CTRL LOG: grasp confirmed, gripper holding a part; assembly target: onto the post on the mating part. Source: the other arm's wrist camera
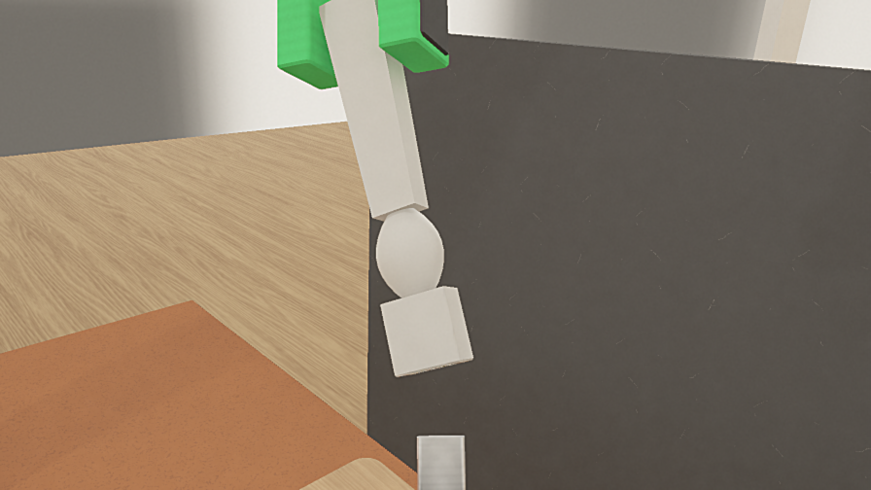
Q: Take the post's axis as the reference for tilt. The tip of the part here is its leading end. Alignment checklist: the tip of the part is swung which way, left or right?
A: right
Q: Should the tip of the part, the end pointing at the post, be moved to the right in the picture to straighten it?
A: No
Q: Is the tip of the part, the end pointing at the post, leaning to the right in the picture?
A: Yes
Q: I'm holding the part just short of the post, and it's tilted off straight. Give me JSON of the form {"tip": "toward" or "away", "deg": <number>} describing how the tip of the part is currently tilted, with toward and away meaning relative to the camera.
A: {"tip": "toward", "deg": 7.8}
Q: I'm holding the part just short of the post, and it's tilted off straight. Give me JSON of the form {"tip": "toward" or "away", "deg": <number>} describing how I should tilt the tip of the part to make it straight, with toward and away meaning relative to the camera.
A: {"tip": "away", "deg": 7.8}
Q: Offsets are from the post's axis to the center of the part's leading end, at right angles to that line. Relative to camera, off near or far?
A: Far
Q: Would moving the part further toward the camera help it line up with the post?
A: Yes
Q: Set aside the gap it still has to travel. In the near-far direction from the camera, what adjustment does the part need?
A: Move it nearer the camera.
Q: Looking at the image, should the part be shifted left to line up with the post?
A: No
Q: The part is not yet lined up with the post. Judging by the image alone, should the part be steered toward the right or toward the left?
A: Toward the right
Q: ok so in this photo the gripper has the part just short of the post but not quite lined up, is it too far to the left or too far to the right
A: too far to the left
